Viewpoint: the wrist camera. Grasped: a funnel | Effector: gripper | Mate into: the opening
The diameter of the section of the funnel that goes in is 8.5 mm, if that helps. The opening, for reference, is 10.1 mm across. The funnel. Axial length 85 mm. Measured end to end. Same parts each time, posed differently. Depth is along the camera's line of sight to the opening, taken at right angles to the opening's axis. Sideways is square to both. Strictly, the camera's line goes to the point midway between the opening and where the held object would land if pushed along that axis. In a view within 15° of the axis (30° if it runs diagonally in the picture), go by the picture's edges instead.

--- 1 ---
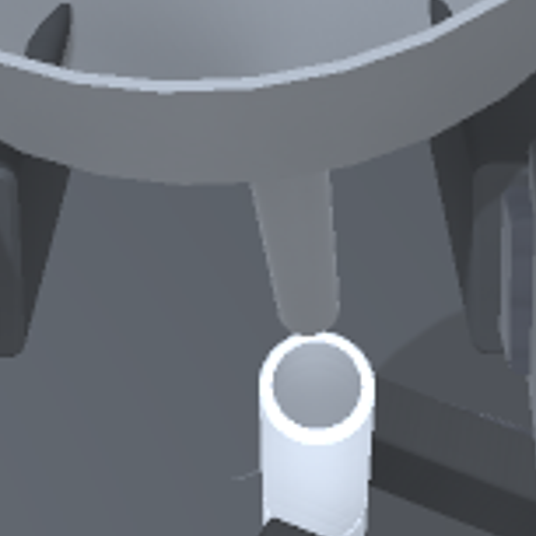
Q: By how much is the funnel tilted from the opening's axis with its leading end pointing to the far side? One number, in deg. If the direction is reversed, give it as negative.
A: 0.2
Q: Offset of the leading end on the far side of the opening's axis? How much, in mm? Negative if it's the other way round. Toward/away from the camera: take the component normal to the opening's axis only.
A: 4.6
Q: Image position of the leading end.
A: (308, 307)
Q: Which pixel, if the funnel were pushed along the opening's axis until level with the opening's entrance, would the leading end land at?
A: (308, 344)

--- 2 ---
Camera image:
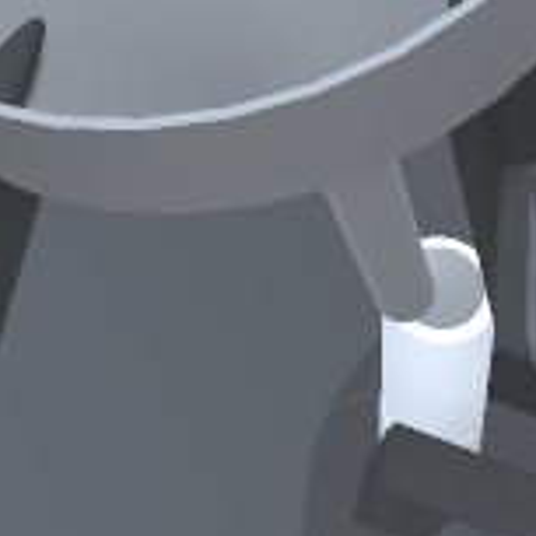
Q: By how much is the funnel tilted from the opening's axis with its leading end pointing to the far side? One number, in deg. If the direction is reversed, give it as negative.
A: 2.4
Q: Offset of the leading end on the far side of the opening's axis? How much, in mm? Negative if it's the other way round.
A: -3.4
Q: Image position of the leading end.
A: (404, 293)
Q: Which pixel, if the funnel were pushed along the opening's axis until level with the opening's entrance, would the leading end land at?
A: (404, 311)

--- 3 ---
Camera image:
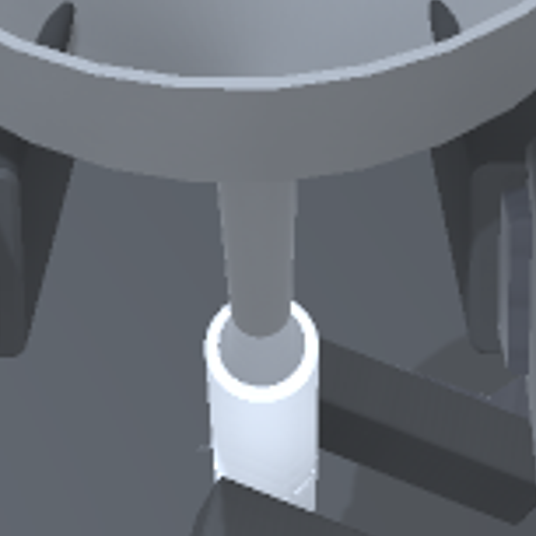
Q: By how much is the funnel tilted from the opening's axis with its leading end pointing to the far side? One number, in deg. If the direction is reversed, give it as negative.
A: 0.0
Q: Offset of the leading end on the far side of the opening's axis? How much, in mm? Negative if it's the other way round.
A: 0.0
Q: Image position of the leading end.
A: (260, 308)
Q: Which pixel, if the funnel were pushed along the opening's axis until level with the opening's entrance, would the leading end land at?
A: (261, 343)

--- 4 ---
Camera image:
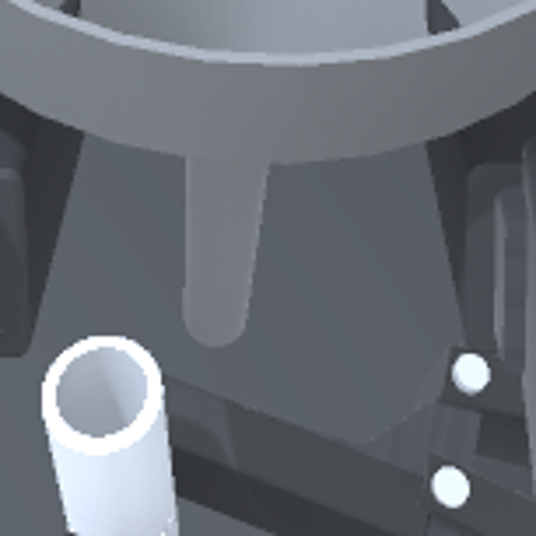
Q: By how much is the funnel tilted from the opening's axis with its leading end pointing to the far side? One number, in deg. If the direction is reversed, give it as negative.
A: 0.0
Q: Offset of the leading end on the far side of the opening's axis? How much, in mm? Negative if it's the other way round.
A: 4.9
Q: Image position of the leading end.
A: (215, 317)
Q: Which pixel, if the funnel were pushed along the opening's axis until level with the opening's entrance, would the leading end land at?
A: (216, 329)

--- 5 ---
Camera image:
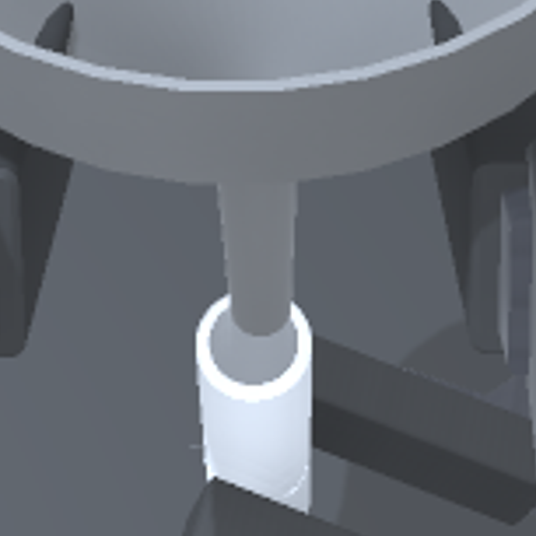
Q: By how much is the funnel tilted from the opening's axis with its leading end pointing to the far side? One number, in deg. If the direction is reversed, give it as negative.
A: 0.0
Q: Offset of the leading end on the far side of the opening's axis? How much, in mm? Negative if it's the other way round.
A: 2.0
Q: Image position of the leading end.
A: (260, 307)
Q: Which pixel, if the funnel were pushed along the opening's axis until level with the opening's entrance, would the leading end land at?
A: (261, 324)

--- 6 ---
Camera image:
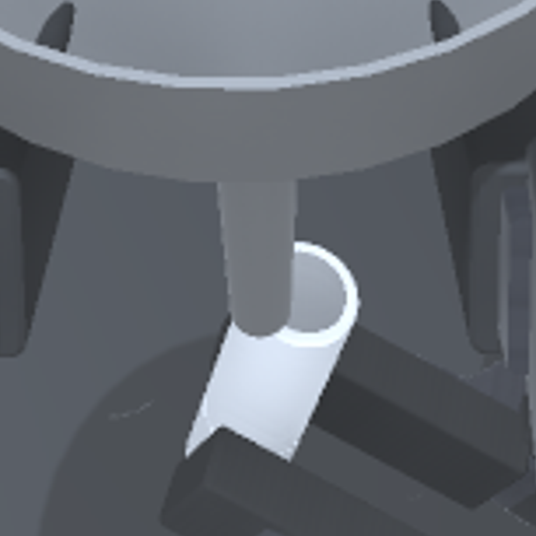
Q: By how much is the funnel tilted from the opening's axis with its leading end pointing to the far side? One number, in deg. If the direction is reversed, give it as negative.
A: 5.8
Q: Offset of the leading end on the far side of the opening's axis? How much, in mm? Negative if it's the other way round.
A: -5.3
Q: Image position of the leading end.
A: (260, 308)
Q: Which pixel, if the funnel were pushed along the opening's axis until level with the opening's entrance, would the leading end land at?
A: (257, 316)

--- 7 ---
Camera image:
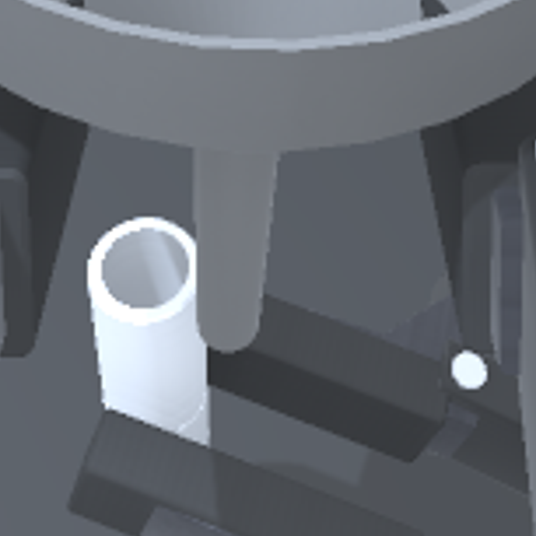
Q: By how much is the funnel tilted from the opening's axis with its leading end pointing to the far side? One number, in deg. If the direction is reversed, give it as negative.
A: -1.5
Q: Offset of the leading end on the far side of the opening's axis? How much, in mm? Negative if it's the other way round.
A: -7.6
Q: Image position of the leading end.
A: (227, 322)
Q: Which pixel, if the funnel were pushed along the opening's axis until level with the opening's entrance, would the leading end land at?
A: (227, 324)

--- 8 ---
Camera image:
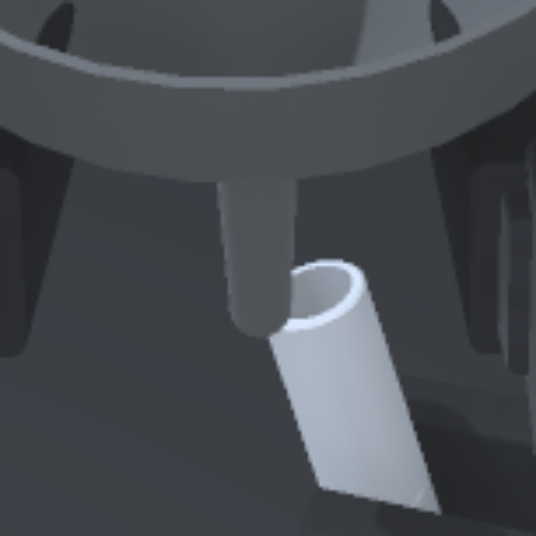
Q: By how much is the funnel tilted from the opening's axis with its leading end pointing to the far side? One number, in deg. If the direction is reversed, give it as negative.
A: 31.7
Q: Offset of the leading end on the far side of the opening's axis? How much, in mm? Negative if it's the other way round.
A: -10.0
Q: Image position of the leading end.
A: (260, 308)
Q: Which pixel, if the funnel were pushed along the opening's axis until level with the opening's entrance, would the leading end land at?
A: (277, 357)
